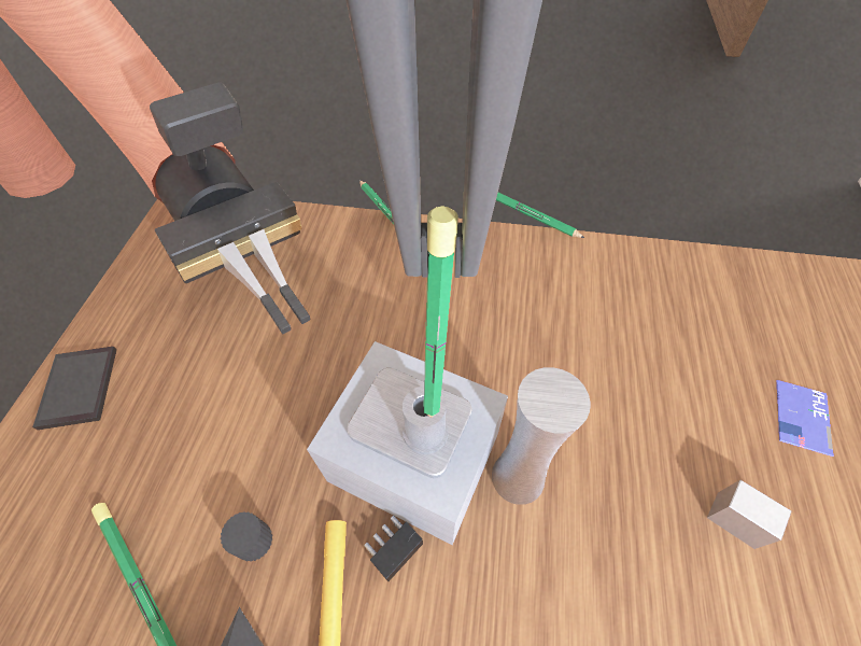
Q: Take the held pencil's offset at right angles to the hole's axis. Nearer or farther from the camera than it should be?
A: nearer
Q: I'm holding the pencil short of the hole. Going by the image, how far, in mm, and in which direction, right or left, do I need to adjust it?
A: 4 mm, left
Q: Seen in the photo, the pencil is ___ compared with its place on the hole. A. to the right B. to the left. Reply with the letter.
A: A
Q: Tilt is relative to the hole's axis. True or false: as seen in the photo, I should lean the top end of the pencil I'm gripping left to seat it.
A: True
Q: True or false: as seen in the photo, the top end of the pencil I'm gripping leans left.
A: False
